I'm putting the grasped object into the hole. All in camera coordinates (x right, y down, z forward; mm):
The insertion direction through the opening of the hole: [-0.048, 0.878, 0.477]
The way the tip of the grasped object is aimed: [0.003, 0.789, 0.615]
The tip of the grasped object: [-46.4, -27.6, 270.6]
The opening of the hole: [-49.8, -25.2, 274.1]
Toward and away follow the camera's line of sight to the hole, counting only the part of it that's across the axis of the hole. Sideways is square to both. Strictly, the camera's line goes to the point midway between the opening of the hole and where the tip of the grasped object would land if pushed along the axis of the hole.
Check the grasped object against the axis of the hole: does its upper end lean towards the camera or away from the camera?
towards
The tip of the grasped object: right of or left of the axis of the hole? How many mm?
right, 3 mm
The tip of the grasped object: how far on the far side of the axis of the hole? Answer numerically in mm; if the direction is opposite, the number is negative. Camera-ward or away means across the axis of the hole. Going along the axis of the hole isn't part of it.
-2
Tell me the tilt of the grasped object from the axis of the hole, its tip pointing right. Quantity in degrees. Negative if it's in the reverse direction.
4.5
